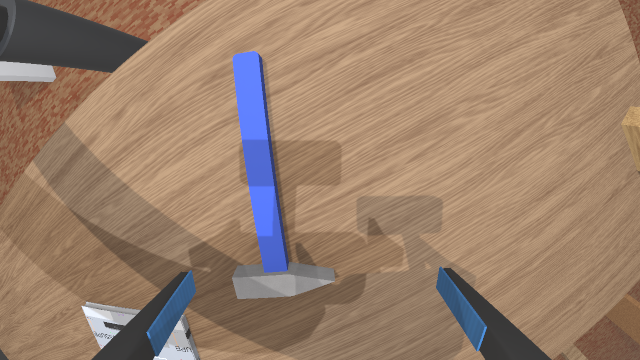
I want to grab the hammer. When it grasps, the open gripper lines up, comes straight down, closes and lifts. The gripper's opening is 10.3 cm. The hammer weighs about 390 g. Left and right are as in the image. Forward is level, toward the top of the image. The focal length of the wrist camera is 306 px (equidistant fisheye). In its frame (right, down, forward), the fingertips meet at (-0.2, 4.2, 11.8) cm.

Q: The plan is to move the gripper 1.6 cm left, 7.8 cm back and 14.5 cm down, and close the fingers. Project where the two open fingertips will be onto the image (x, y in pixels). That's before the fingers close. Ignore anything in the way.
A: (244, 271) and (353, 271)

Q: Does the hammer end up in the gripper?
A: No.

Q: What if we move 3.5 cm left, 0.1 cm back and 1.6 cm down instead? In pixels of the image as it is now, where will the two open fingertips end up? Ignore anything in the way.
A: (143, 259) and (353, 265)

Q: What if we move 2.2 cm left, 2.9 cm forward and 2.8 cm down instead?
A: (166, 197) and (378, 195)

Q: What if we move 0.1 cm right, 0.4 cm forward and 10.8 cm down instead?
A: (246, 199) and (385, 197)

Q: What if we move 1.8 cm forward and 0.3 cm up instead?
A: (184, 247) and (446, 243)
